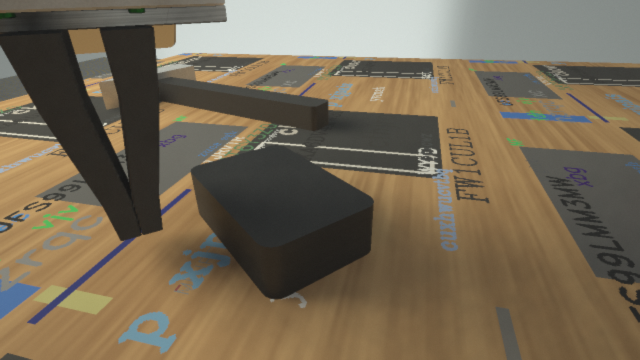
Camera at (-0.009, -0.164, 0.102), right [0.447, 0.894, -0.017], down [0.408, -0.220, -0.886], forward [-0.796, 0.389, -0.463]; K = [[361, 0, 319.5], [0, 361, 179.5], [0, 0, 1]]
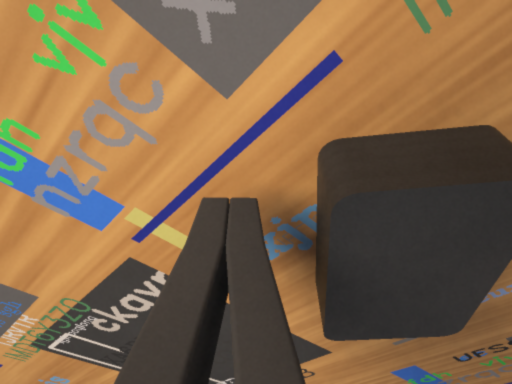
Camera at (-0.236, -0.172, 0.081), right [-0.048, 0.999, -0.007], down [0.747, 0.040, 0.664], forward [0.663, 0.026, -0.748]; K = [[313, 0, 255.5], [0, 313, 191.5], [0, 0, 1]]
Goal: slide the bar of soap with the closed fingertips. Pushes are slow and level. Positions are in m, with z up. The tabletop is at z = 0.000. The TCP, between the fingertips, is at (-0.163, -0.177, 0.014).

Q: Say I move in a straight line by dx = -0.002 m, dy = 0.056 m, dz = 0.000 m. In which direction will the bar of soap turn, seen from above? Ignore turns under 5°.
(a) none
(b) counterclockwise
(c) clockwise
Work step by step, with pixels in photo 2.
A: The push goes from (231, 225) to (408, 226).
In photo 2, it goes mostly right.
The center of mass is at (398, 252). Projected to the push's height, it's at (399, 257).
The push's line passes above the center of mass.
Pushing right, above the center of mass, turns it clockwise.
Answer: c

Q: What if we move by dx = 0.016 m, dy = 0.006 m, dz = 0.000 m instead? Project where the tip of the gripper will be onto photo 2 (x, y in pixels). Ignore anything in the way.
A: (249, 256)

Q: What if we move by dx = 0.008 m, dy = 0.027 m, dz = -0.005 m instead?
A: (309, 233)

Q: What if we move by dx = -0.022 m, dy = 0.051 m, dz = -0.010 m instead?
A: (405, 155)

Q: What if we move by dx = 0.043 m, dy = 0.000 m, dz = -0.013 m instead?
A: (233, 269)
